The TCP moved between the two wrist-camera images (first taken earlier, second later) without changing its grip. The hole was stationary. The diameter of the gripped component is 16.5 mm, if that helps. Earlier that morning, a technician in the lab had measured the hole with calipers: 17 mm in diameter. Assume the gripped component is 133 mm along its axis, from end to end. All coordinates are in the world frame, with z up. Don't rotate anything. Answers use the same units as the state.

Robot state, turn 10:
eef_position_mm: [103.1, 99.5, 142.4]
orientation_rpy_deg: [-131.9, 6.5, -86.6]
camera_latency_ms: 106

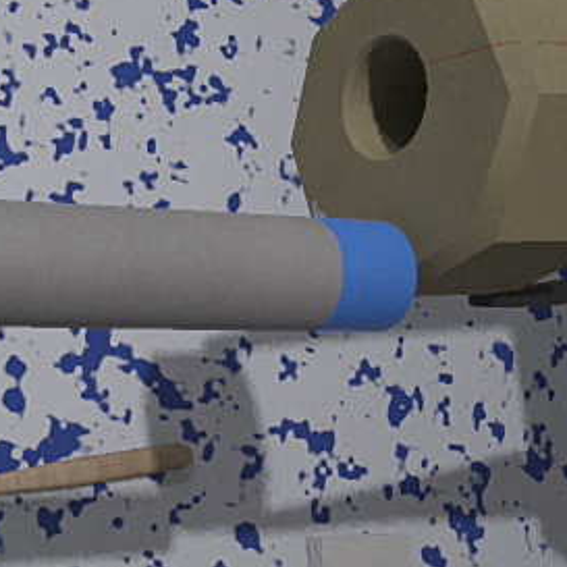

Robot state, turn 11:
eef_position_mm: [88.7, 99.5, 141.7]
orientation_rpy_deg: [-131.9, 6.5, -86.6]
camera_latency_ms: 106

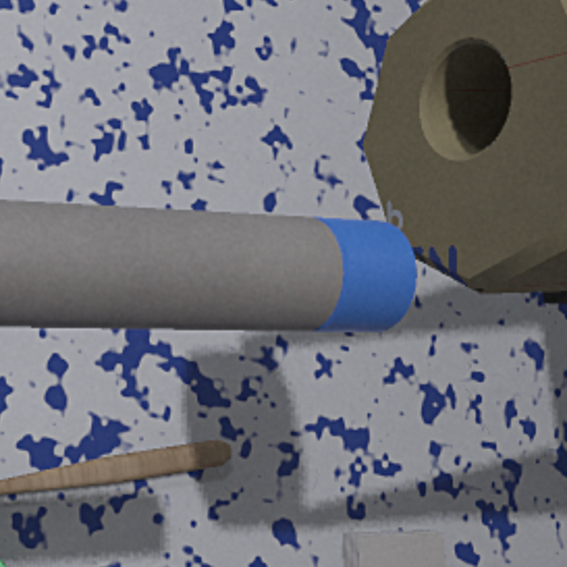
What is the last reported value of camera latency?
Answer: 106 ms

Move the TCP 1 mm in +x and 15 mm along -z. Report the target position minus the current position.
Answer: [1.0, 0.0, -15.0]
